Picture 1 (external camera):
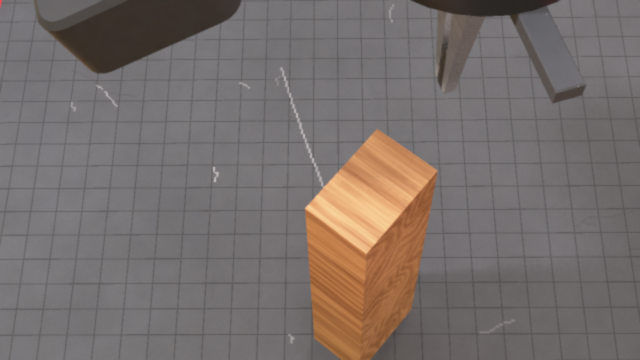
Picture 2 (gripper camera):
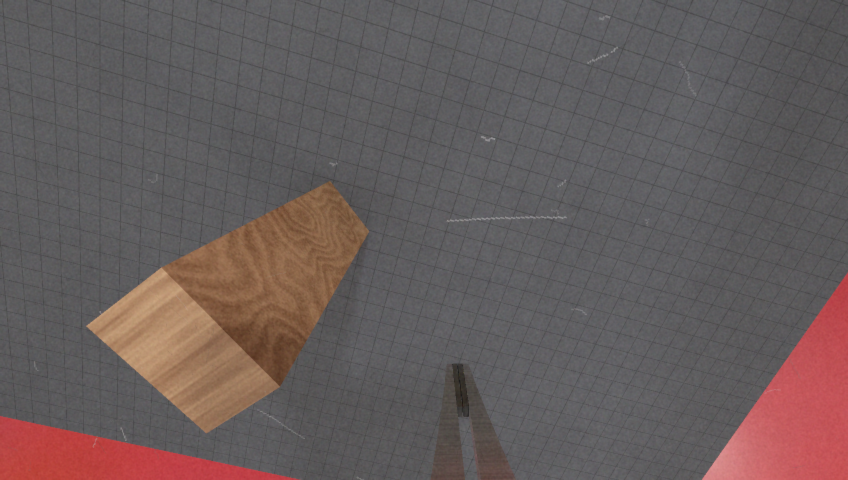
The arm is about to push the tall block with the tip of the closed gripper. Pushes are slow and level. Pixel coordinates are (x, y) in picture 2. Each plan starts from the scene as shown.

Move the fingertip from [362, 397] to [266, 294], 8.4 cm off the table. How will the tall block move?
It starts to tip over.

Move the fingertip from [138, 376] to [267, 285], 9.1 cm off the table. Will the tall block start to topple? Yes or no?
Yes
